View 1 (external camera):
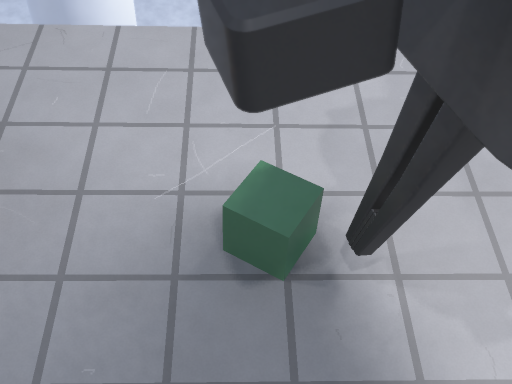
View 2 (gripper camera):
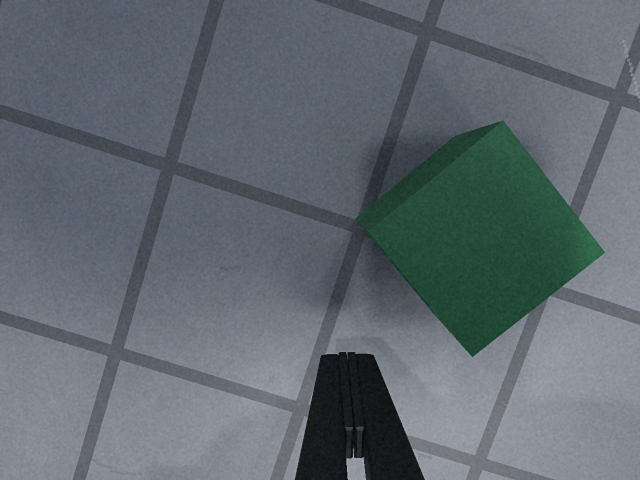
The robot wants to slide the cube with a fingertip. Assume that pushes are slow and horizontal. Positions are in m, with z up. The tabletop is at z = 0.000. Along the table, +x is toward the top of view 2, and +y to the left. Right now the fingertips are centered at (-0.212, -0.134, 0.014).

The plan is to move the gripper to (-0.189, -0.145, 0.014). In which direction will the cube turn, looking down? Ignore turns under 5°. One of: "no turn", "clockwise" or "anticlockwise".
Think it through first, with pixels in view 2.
The push goes from (346, 365) to (407, 249).
In view 2, it goes mostly up.
The center of mass is at (462, 233).
The push's line passes left of the center of mass.
Pushing up, left of the center of mass, turns it clockwise.
Answer: clockwise
